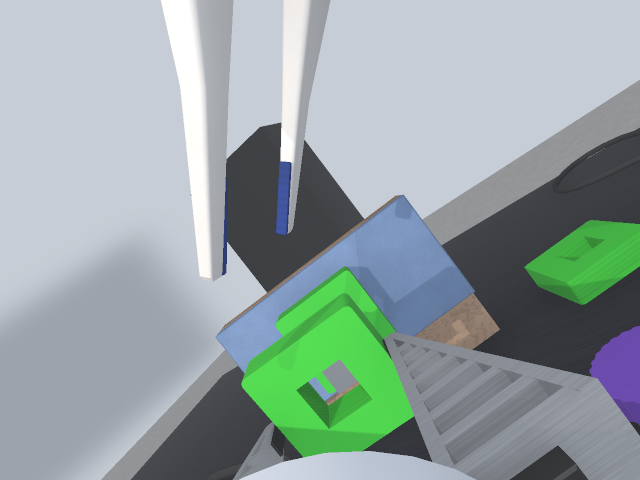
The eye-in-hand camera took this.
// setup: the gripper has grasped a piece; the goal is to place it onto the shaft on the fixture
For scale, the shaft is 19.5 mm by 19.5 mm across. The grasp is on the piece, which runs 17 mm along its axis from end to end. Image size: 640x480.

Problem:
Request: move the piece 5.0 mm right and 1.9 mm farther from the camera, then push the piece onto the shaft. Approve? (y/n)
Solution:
No. Tilt the piece's rear end 6 deg closer to the camera, pivoting on its leading end. Then make that move, and push it straight on.

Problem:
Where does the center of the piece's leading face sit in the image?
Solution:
(333, 373)

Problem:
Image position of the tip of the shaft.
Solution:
(343, 366)

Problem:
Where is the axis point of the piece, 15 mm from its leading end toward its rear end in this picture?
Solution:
(334, 392)

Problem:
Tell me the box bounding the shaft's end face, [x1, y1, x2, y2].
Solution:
[314, 337, 372, 394]

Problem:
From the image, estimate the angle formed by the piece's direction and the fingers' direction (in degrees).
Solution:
6 deg

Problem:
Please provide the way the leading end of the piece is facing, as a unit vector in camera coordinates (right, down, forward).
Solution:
[0.00, -0.19, 0.98]

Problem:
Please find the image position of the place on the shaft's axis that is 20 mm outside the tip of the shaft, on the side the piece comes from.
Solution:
(346, 384)

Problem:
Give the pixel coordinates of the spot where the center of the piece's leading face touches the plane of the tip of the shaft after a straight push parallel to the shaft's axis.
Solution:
(332, 363)
